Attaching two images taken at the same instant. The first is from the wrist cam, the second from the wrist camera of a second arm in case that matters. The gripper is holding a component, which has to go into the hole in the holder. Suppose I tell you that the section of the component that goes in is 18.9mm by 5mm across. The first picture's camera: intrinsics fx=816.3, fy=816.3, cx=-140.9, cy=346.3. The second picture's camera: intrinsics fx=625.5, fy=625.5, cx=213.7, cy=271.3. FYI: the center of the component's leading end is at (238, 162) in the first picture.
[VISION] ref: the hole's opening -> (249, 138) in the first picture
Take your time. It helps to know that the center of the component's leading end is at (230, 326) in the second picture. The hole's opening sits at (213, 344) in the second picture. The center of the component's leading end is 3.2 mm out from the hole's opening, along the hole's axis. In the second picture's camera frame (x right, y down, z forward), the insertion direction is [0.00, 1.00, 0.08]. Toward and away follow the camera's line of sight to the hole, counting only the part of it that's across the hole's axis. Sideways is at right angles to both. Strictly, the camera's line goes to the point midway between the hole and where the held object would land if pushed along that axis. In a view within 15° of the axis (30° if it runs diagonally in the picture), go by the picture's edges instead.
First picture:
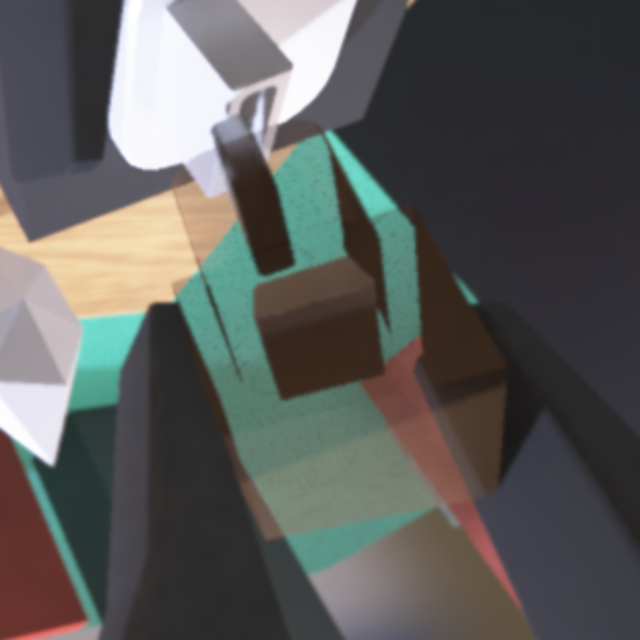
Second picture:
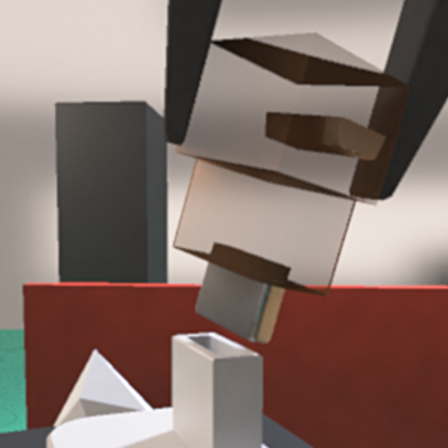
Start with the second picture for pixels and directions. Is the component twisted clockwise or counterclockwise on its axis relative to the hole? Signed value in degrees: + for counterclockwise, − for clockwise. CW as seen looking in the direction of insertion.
16
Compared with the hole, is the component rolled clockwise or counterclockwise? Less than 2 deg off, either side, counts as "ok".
counterclockwise
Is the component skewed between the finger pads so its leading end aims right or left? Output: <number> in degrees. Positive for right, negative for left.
0
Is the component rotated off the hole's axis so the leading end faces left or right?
left
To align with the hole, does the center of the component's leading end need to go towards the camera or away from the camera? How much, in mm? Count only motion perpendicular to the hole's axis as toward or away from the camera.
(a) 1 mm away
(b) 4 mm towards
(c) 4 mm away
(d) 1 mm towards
d
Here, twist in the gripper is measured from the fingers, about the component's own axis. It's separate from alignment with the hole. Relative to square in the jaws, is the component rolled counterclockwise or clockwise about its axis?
counterclockwise
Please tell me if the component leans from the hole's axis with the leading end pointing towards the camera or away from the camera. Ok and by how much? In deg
1 deg away
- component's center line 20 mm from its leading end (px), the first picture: (280, 264)
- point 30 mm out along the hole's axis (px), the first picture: (371, 295)
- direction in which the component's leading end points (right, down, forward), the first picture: [0.00, -0.80, 0.60]
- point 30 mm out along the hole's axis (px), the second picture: (213, 182)
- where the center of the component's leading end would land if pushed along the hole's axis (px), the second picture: (230, 343)
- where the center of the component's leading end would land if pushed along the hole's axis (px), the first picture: (227, 147)
